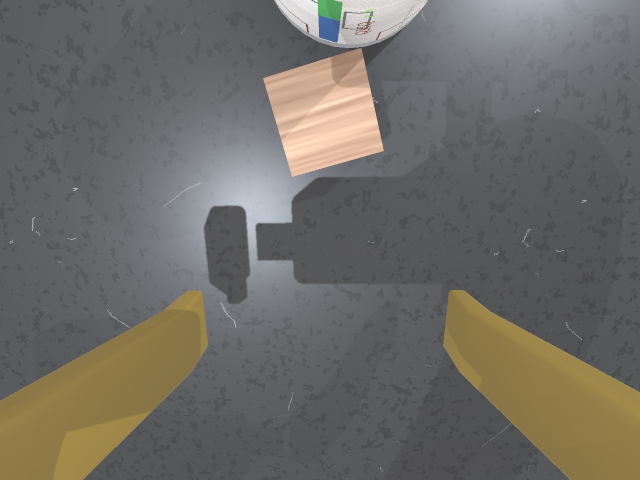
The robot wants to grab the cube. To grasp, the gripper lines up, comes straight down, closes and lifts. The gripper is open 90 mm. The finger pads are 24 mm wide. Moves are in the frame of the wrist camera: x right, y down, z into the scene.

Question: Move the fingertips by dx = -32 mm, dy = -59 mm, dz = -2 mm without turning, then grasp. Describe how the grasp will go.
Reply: A finger hits the cube on the way in.

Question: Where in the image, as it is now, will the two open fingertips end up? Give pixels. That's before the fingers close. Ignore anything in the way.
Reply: [117, 161] and [360, 160]
